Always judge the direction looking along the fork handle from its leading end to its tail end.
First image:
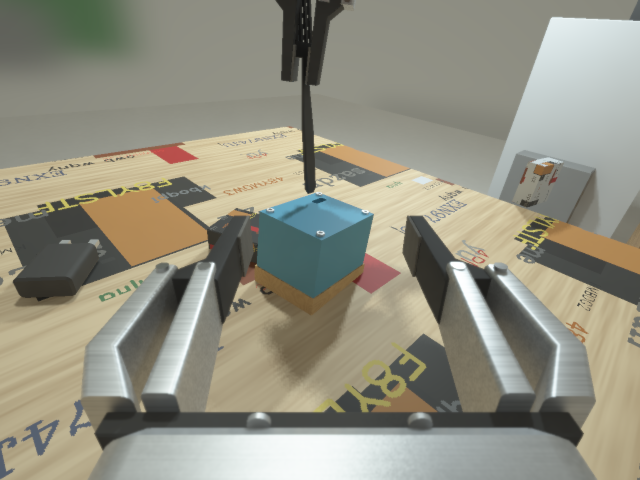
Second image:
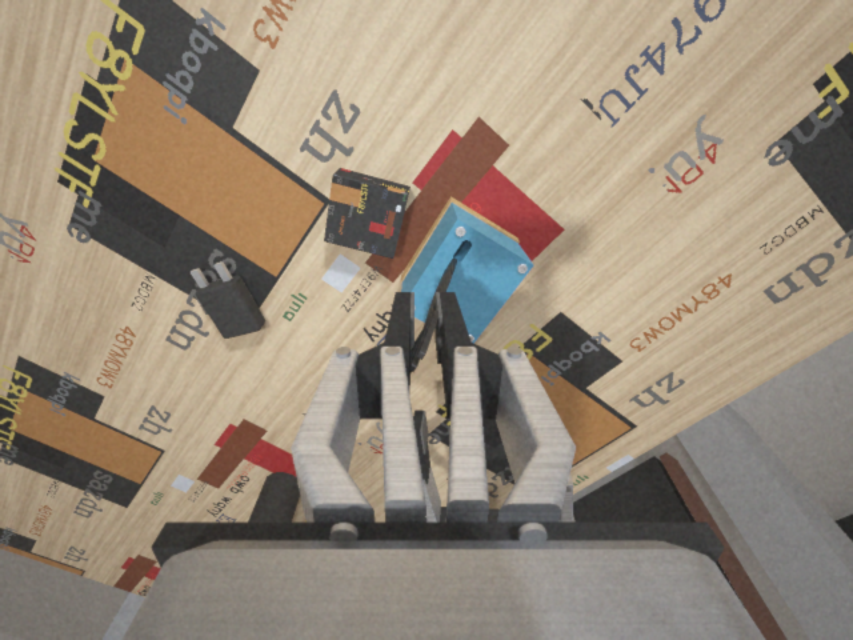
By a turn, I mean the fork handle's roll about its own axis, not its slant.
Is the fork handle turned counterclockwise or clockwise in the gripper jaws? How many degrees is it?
Counterclockwise, 30°
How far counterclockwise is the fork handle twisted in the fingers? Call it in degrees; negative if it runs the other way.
30
